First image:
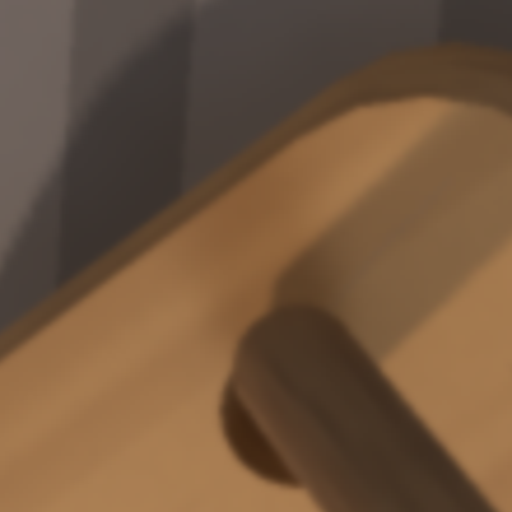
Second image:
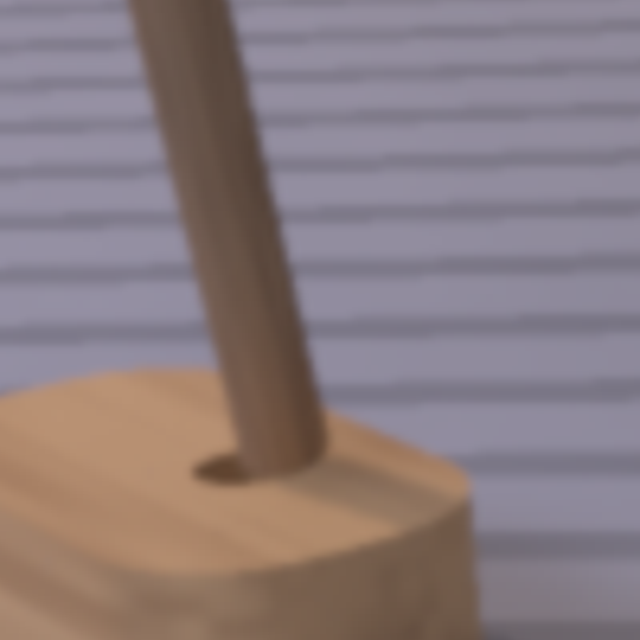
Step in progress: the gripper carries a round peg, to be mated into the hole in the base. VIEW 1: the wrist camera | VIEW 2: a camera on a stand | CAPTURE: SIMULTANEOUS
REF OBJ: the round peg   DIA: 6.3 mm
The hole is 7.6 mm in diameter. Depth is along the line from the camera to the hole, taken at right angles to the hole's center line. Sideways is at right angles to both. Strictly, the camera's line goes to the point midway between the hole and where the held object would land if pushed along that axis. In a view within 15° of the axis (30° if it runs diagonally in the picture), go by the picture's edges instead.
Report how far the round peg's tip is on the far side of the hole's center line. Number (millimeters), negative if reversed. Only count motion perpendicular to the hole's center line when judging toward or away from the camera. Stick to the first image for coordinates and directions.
-2.5
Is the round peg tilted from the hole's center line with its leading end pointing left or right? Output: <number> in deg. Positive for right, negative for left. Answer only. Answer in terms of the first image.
-19
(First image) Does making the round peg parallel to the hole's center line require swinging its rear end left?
yes
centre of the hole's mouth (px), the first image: [296, 414]
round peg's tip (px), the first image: [294, 364]
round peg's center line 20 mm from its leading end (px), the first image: [390, 491]
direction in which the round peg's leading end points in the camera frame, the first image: [-0.33, -0.36, 0.87]
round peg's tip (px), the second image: [285, 450]
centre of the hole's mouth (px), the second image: [247, 467]
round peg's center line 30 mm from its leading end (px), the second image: [195, 74]
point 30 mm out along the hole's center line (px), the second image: [203, 29]
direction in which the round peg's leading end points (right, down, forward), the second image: [0.16, 0.73, 0.66]
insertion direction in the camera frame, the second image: [0.08, 0.92, 0.39]
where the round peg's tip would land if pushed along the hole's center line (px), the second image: [287, 466]
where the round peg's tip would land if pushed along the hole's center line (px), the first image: [296, 359]
